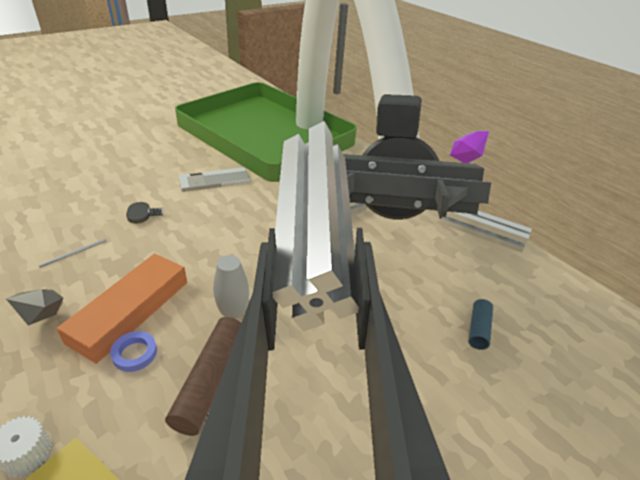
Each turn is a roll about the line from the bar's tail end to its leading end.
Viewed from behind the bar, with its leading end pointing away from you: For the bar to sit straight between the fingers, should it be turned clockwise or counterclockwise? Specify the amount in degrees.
Clockwise, 28 degrees
